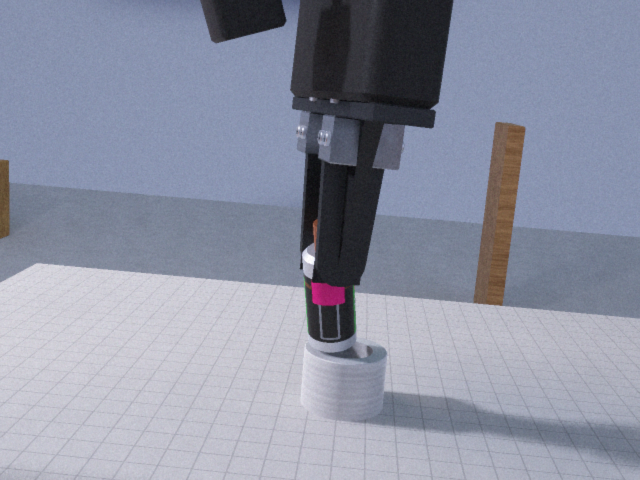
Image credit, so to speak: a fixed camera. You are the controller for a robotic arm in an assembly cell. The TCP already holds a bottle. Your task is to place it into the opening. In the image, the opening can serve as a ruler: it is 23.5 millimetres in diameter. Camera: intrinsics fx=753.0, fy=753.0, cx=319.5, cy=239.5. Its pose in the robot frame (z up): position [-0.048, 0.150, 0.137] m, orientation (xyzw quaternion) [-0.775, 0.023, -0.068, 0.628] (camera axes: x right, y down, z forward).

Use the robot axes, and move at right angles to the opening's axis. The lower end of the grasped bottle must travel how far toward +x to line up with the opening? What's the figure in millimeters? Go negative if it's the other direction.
6.3
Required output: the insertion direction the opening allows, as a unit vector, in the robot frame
[0.00, 0.00, -1.00]
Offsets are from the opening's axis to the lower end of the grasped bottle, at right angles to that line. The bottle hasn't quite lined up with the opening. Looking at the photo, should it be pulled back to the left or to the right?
It should be pulled back to the right.
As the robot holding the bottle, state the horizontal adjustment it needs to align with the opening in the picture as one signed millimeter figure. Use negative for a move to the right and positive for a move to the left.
-6.1 mm
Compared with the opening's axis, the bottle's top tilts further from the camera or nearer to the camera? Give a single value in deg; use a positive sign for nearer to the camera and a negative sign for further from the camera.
16
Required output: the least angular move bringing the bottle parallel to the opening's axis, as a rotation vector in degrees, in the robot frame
[-14, 9, 0]
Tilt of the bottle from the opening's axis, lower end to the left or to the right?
Right
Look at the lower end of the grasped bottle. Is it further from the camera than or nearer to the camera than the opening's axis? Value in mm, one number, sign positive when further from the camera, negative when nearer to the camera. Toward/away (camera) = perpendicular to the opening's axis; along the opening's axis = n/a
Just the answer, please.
-1.5
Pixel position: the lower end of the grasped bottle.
[332, 342]
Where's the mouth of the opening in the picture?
[346, 348]
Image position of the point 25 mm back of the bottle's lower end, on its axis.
[329, 292]
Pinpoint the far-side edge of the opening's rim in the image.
[346, 340]
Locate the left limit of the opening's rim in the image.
[319, 346]
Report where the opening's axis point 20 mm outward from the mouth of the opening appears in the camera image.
[350, 304]
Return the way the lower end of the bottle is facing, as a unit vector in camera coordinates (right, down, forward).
[0.05, 0.89, 0.45]
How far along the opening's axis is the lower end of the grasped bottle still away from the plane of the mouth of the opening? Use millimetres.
3.1 mm
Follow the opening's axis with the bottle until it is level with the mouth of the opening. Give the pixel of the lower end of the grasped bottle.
[332, 348]
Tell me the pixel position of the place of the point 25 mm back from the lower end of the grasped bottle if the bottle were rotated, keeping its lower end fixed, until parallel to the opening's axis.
[337, 286]
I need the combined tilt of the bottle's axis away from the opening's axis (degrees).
17 degrees
